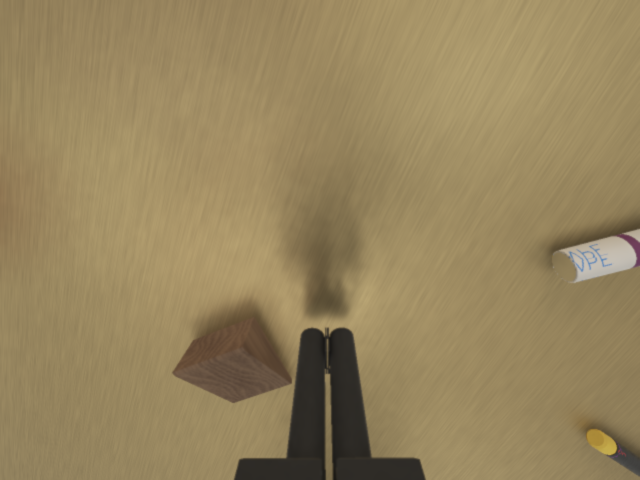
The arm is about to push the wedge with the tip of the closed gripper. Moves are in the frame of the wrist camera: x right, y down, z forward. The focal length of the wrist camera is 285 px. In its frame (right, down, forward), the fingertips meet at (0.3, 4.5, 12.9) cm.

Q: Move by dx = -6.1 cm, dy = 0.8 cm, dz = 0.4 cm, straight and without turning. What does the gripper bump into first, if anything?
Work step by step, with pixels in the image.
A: Path of the gripper's tip: (327, 338) to (197, 352)
Height above the table: 1.3 cm to 1.3 cm
After 2.2 cm, a finger hits the wedge at (252, 354).
Answer: The wedge
